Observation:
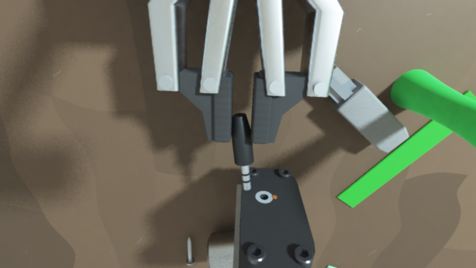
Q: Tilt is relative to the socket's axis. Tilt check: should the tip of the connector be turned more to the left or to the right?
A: left
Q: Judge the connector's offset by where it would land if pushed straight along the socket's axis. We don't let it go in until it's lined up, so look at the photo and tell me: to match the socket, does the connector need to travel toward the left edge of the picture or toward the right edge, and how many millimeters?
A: Toward the right edge, 7.8 mm
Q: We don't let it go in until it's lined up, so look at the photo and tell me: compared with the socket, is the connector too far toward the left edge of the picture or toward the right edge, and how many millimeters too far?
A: Toward the left edge, 7.8 mm
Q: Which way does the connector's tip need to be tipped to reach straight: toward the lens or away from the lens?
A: Away from the lens, by 5°.
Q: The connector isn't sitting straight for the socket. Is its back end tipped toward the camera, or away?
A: Away
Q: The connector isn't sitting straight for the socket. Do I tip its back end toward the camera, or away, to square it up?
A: Toward
